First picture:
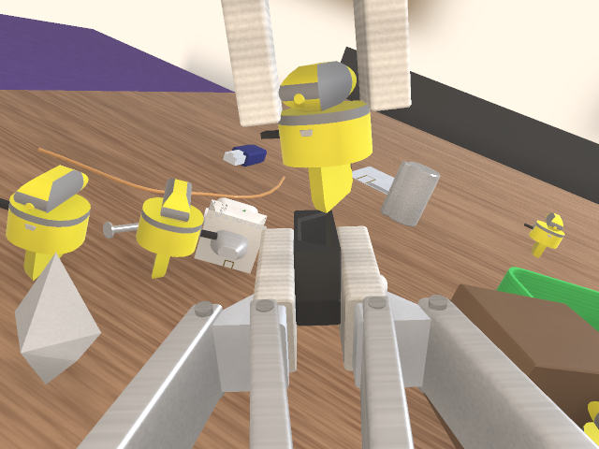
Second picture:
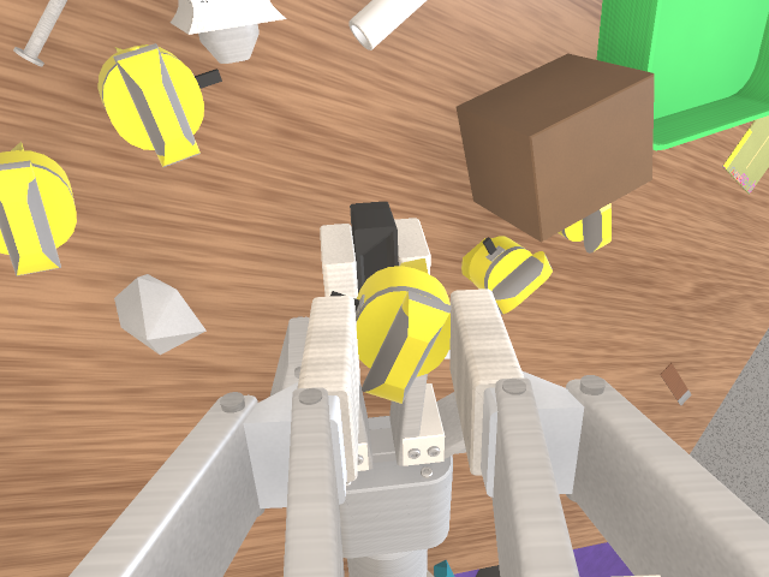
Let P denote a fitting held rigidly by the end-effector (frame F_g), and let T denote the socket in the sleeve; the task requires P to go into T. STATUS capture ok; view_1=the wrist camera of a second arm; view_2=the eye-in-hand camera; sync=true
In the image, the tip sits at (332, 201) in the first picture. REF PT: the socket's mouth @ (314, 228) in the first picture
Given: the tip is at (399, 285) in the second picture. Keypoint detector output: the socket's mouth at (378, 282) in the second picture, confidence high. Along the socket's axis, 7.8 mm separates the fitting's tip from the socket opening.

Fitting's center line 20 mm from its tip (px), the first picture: (325, 138)
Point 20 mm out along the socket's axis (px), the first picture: (313, 165)
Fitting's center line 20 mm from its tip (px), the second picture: (402, 319)
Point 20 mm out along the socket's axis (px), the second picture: (385, 313)
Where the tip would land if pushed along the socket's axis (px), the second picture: (395, 274)
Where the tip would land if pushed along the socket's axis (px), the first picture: (332, 225)
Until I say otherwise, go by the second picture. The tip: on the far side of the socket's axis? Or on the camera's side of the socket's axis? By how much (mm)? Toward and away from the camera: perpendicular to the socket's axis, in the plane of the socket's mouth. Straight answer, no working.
1.3 mm to the camera's side
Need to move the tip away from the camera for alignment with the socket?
Yes
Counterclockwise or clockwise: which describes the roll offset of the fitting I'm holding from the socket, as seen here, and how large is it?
Clockwise, 25°.
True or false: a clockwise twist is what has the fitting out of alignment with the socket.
True
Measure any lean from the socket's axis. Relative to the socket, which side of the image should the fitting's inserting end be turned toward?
Left
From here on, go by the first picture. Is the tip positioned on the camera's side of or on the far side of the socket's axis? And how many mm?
2.6 mm to the far side
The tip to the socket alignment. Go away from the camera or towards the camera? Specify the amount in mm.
2.6 mm towards
